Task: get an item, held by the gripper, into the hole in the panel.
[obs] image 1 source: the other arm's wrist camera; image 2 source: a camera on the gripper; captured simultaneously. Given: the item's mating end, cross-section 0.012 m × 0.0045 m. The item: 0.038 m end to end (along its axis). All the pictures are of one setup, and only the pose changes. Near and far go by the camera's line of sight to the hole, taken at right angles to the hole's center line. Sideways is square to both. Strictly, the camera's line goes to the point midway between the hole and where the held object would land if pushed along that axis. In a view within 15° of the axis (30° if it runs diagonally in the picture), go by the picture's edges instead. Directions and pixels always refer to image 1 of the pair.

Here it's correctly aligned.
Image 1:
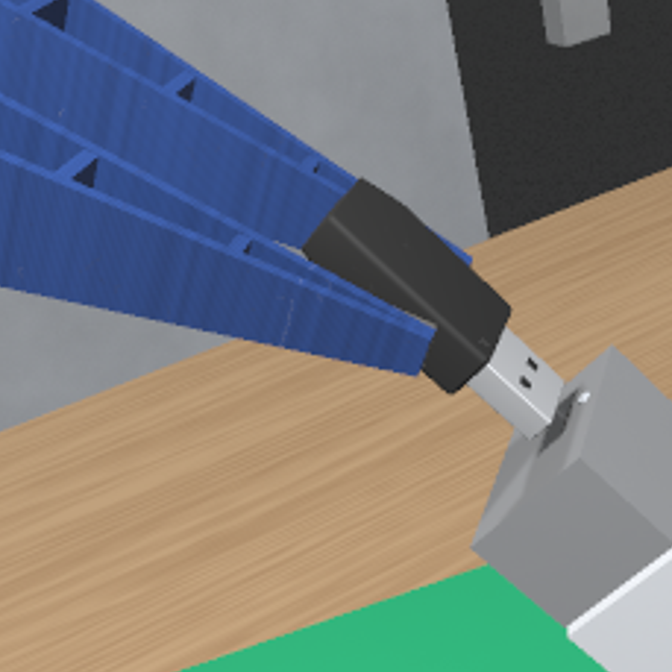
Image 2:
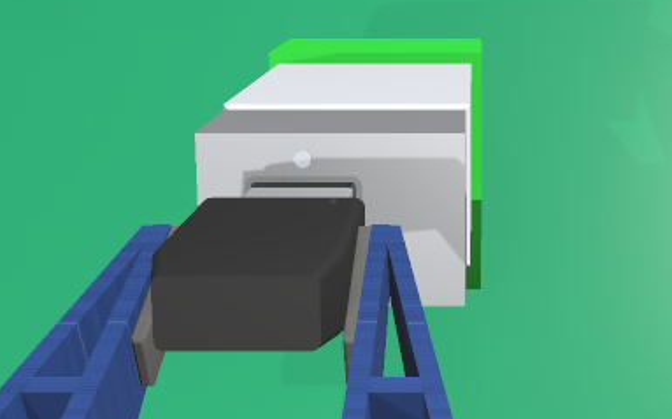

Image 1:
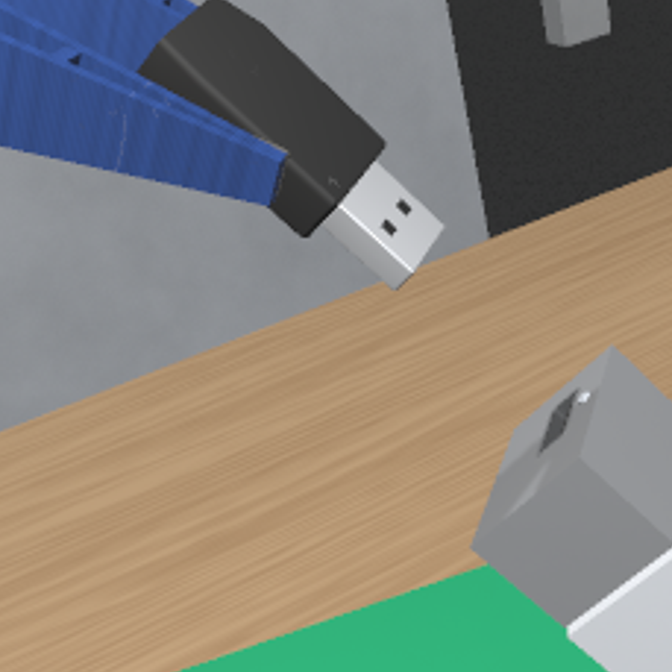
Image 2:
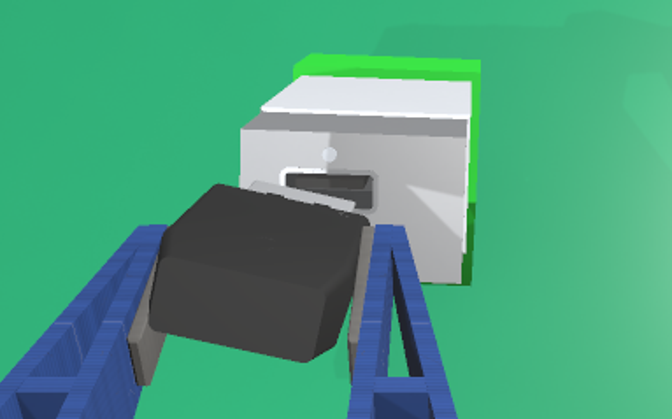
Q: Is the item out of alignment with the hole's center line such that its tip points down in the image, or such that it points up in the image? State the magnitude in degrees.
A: 0°
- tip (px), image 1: (420, 259)

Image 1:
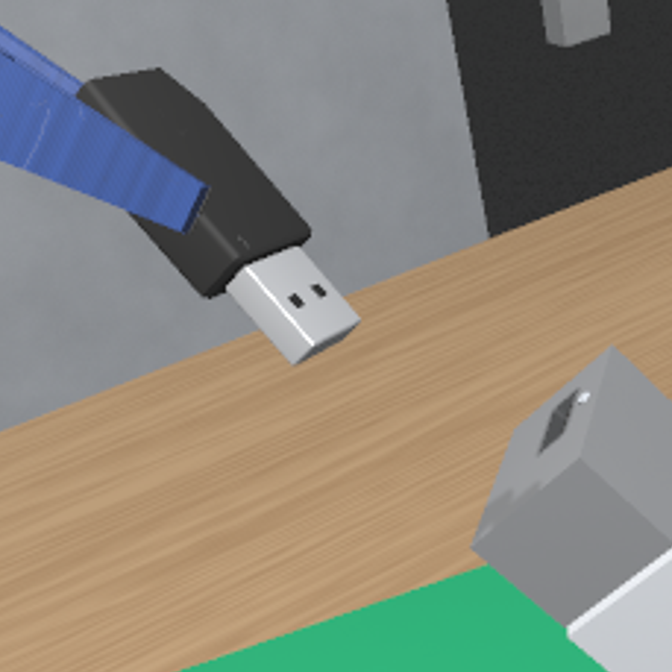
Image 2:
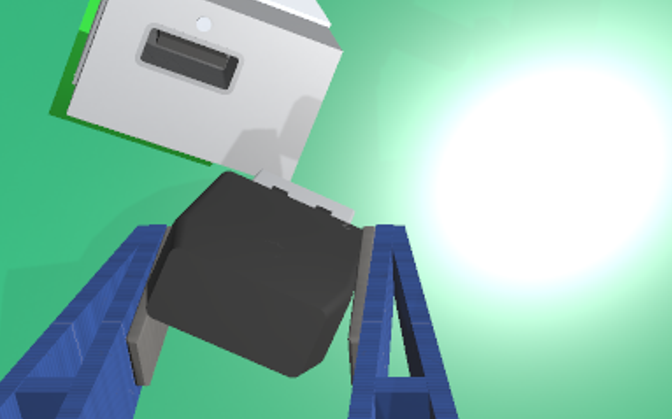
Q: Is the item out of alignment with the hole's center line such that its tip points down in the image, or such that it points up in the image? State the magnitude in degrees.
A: down, 8°
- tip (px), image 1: (328, 343)

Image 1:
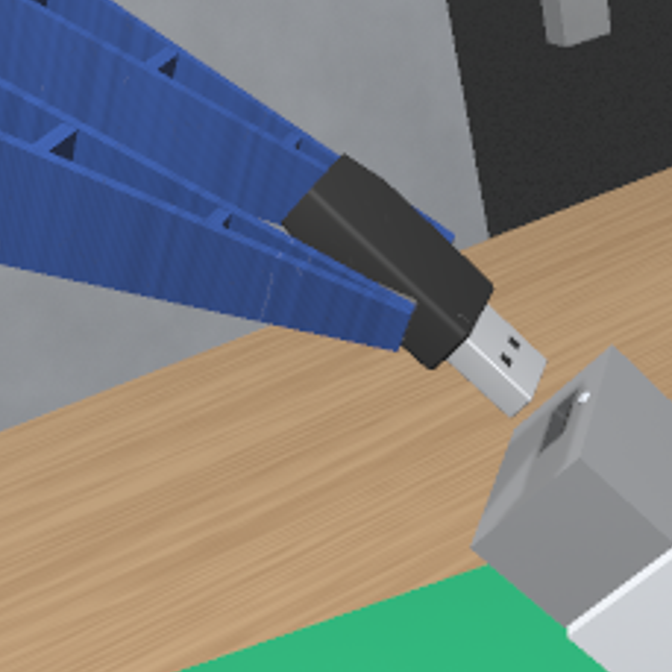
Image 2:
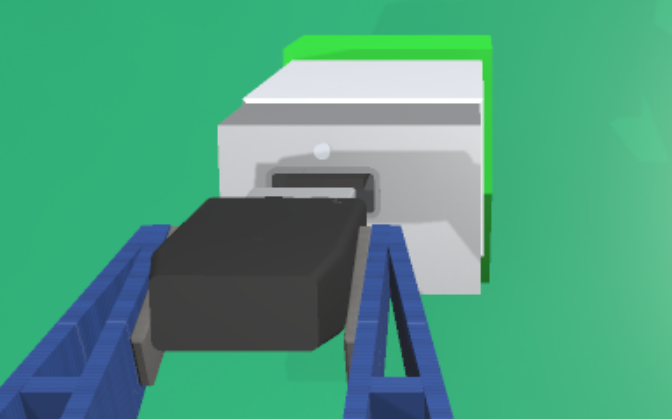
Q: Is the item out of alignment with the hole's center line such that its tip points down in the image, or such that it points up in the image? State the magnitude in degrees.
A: 0°
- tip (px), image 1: (529, 389)

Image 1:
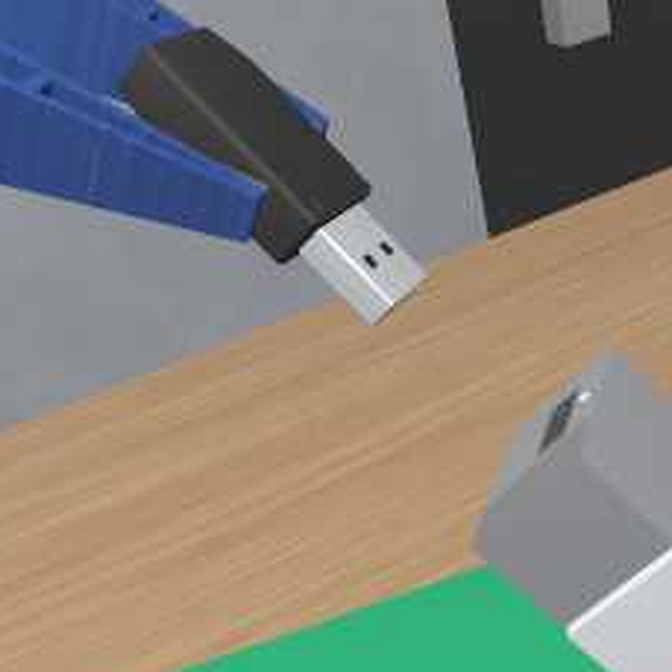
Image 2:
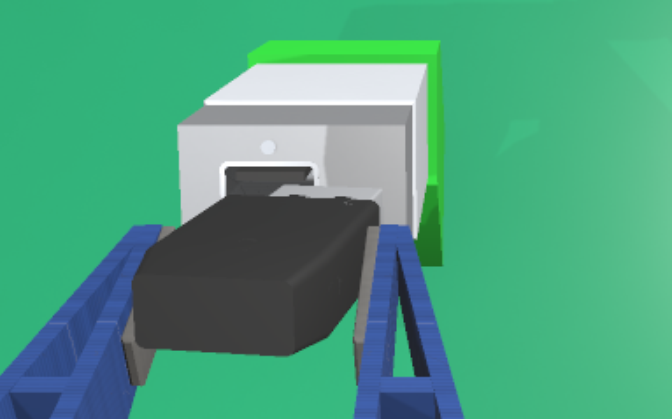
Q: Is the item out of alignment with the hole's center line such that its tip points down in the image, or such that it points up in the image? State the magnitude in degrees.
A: down, 4°
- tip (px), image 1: (401, 302)
